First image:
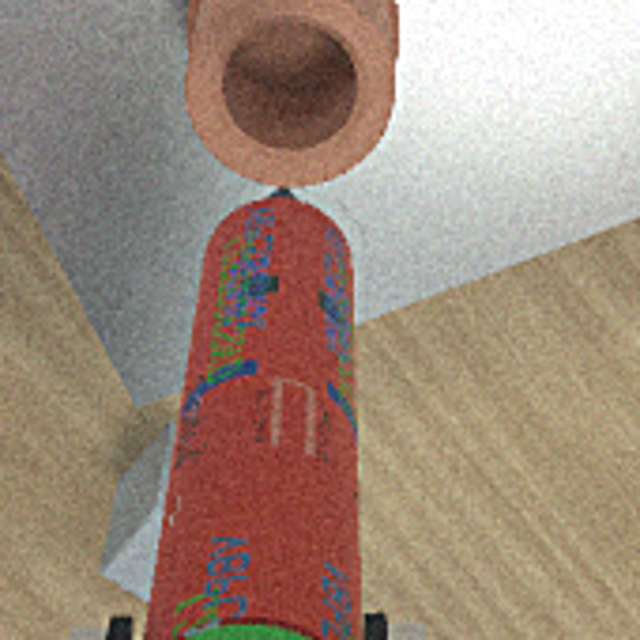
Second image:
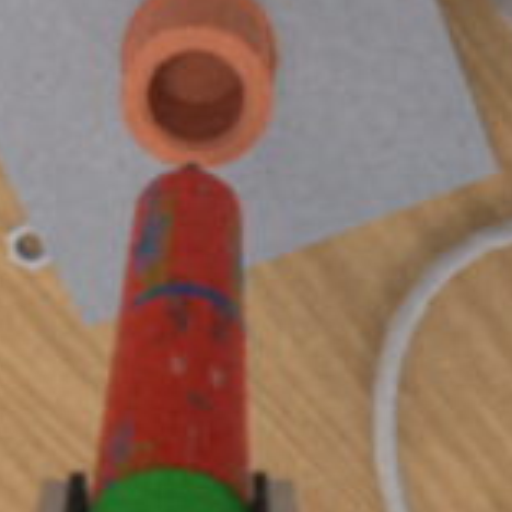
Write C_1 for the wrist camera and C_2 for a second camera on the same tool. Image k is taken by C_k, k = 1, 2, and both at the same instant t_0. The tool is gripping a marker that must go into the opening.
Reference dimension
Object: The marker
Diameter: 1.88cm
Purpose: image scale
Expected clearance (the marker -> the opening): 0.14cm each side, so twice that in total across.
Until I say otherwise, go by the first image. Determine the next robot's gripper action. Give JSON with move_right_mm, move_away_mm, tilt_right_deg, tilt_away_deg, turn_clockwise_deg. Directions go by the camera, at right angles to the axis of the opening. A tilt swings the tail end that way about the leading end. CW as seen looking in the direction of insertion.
{"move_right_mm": 0.0, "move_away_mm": -0.8, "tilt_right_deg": 0, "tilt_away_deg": 0, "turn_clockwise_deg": 0}
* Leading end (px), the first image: [283, 193]
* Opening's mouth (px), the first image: [290, 90]
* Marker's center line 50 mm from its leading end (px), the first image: [271, 366]
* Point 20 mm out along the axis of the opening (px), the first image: [287, 135]
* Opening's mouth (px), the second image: [195, 99]
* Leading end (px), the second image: [191, 166]
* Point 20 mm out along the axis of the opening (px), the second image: [193, 131]
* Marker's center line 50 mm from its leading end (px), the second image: [183, 289]
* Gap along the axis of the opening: 40.3 mm
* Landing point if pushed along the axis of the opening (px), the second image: [196, 95]
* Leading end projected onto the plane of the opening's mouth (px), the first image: [289, 95]
